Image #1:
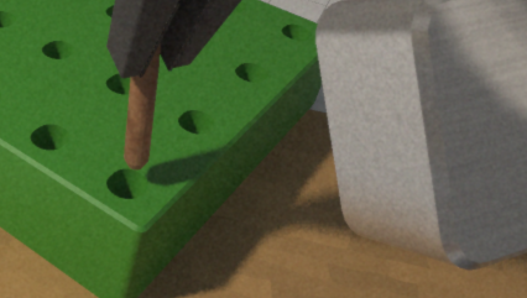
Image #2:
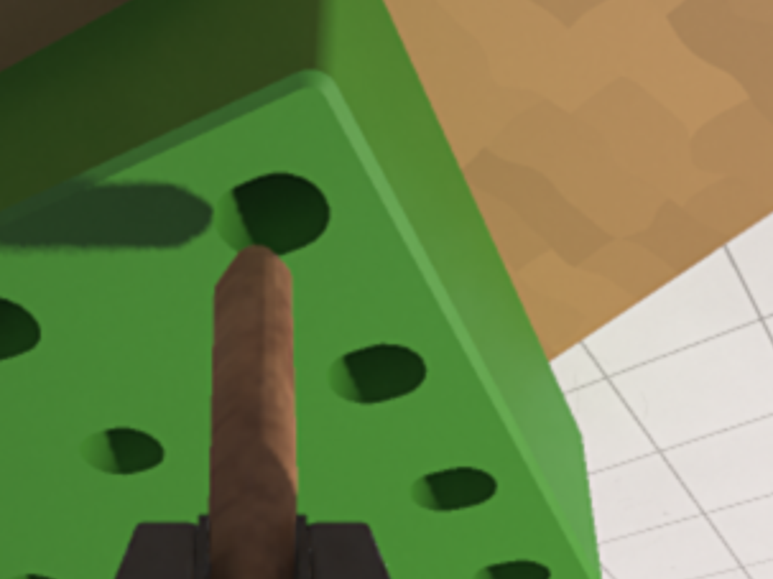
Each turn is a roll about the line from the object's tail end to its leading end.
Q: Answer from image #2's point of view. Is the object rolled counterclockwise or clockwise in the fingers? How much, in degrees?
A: Clockwise, 29°

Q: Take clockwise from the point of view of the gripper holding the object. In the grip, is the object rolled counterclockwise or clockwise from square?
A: Clockwise

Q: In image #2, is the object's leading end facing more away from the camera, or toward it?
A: Away

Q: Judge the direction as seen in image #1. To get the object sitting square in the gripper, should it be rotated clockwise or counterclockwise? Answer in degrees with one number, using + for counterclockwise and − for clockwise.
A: 29
